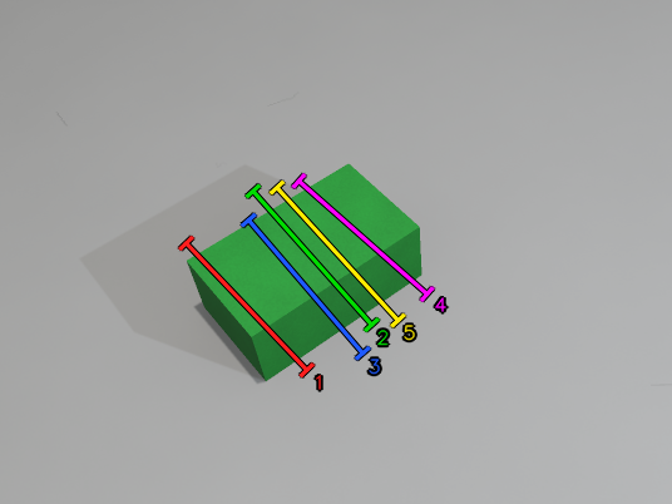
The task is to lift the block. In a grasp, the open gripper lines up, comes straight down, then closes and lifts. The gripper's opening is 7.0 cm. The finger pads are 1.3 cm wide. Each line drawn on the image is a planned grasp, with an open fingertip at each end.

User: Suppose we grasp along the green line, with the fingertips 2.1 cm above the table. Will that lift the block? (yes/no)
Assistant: yes
